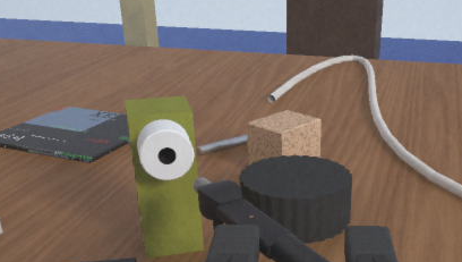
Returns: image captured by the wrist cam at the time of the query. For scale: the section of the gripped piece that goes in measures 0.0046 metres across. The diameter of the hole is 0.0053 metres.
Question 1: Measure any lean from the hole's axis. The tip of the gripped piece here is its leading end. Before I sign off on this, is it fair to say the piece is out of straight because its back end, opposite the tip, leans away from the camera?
Yes

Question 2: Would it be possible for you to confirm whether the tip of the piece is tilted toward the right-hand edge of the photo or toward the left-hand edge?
It is tilted toward the left-hand edge.

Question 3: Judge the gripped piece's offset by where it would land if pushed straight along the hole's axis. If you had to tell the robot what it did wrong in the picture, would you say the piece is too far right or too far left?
I'd say it's too far right.

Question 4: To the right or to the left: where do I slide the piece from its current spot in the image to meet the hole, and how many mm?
To the left, 5.5 mm

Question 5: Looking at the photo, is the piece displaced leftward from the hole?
No

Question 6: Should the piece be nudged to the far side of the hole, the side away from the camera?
No

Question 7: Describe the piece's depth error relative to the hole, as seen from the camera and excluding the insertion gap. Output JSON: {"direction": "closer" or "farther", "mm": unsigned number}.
{"direction": "farther", "mm": 4.9}

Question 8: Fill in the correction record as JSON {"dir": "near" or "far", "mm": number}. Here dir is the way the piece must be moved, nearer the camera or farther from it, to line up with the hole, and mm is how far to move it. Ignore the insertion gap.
{"dir": "near", "mm": 4.9}
